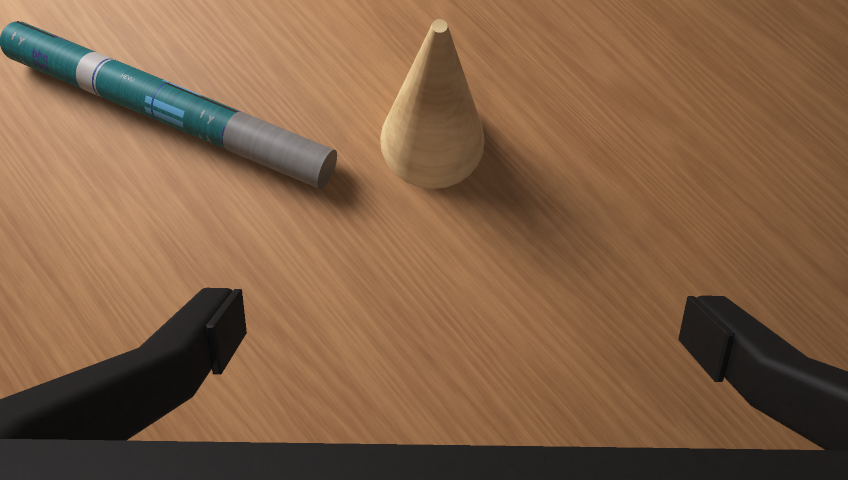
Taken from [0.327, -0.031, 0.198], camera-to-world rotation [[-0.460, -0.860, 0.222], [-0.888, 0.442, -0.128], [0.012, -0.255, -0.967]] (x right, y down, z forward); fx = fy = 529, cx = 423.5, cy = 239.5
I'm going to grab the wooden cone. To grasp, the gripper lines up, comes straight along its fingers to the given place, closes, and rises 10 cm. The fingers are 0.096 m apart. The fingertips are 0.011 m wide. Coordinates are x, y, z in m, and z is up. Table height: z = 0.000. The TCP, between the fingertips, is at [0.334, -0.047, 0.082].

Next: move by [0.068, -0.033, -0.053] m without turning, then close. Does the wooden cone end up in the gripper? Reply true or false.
true

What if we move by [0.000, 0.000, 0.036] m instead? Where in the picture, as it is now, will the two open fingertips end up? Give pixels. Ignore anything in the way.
[173, 279] and [797, 289]

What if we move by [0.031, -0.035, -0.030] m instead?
[347, 175] and [672, 181]

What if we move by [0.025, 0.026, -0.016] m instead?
[131, 275] and [510, 281]

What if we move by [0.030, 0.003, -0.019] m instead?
[213, 226] and [574, 232]

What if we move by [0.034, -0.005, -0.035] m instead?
[253, 216] and [573, 222]

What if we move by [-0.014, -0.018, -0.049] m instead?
[366, 344] and [677, 349]

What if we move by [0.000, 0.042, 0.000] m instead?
[59, 402] and [518, 408]
